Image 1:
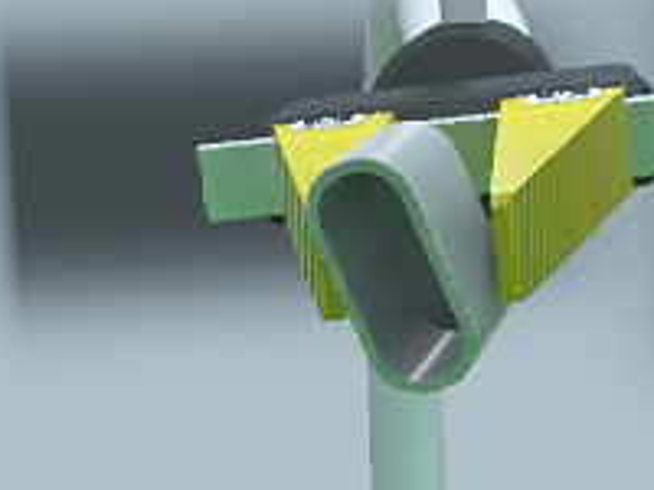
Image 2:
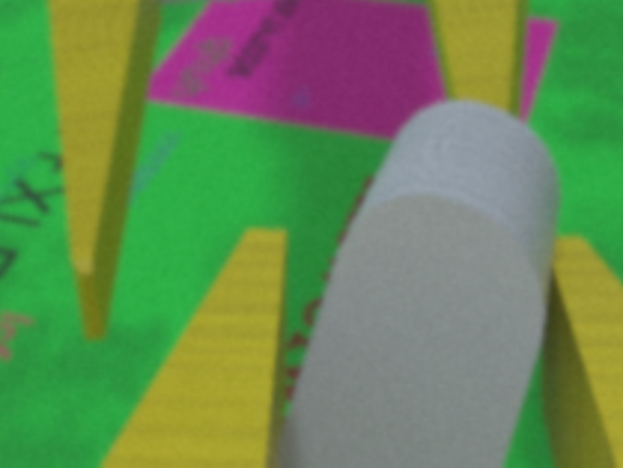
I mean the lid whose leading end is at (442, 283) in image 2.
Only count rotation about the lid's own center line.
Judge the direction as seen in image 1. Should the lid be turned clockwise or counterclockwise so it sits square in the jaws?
clockwise
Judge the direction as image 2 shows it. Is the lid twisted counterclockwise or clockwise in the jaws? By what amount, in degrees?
clockwise, 17°
